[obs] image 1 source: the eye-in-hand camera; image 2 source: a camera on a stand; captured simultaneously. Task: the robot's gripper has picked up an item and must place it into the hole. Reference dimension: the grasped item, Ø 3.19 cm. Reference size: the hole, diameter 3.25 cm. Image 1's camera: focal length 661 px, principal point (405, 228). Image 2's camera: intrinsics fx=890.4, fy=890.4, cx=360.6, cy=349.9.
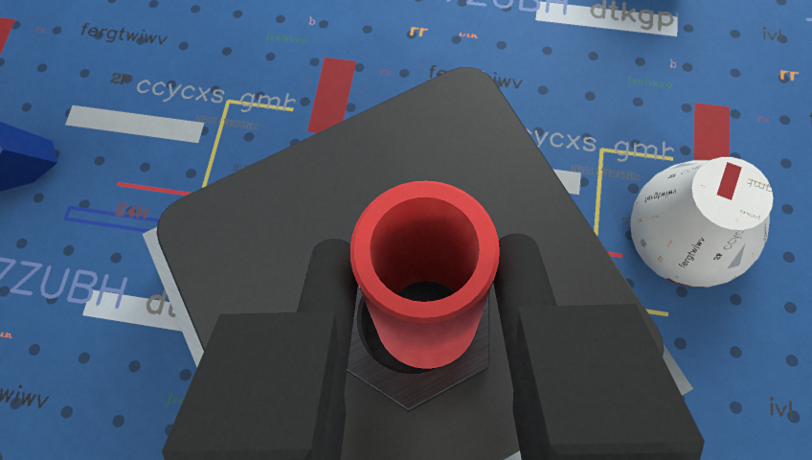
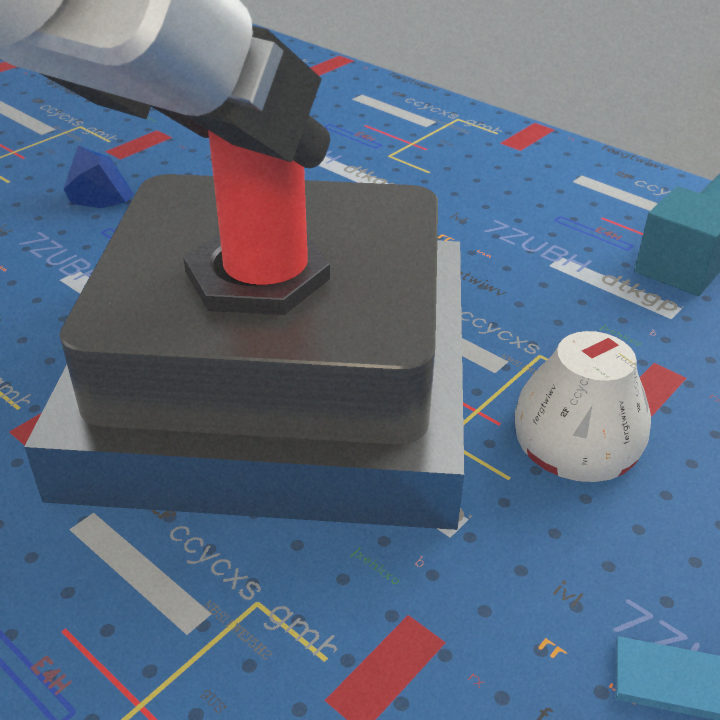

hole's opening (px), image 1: (412, 317)
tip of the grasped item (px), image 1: (426, 316)
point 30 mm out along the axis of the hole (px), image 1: (409, 294)
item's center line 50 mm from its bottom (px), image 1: (425, 274)
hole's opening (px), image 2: (256, 259)
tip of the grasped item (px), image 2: (265, 260)
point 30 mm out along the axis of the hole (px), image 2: (250, 189)
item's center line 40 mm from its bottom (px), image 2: (258, 164)
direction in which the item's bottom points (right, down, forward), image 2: [0.00, 0.78, 0.63]
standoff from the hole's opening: 1.3 mm
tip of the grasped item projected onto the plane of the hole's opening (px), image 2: (265, 263)
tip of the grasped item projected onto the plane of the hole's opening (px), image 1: (426, 317)

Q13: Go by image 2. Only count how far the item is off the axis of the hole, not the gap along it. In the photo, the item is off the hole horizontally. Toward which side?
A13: The right side

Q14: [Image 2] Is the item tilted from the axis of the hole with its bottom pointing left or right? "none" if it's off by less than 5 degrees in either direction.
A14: none

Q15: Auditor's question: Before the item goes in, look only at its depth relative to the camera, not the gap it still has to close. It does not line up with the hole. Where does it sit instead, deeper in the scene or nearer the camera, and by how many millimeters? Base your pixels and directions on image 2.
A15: Nearer the camera, 2.9 mm

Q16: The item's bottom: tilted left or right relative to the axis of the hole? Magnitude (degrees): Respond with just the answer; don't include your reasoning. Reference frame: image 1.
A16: 0 degrees
